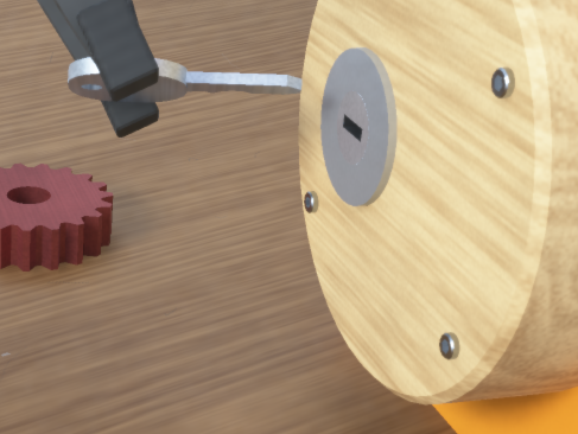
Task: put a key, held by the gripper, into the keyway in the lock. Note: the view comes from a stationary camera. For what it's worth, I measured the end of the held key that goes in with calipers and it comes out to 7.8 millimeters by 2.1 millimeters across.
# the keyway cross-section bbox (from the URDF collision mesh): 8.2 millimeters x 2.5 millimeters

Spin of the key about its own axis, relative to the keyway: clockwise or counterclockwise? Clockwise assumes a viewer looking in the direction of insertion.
Counterclockwise
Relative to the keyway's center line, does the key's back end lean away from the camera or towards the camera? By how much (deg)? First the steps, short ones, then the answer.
If it were straight, the key would be seen about 67° from end-on
It's seen about 85° from end-on
Its back end leans 85 - 67 = 18° away from the camera, so its leading end points towards the camera
=> Away, 18 deg
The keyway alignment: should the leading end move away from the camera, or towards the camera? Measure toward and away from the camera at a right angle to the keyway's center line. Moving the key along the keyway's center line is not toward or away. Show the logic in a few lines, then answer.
Leading end at [301, 86], keyway at [352, 127]
Gap along the axis ≈ 9.3 mm
Pushed straight in, it lands at [347, 83]
Its miss has a component of 4.3 px away from the camera
Scale that way ≈ 2.28 px/mm
Offset = 4.3 / 2.28 = 1.9 mm
=> Towards
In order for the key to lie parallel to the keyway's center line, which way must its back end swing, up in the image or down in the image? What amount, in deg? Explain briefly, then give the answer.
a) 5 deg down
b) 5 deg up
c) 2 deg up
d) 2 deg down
Leading end at [301, 86]
30 mm back along its center line: [140, 80]
If it were straight, that would be at [146, 94]
The difference has a component of 15.5 px up in the image
At about 5.44 px/mm, that's 15.5 / 5.44 = 2.8 mm
Its back end leans asin(2.8 / 30) = 5° that way, so its leading end points down in the image
=> a
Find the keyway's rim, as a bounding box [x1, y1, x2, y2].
[342, 114, 362, 142]
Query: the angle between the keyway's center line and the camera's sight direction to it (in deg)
65 deg
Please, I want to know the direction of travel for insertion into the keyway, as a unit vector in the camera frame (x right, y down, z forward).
[0.98, -0.09, 0.17]
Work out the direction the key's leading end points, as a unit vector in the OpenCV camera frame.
[0.99, 0.06, -0.11]
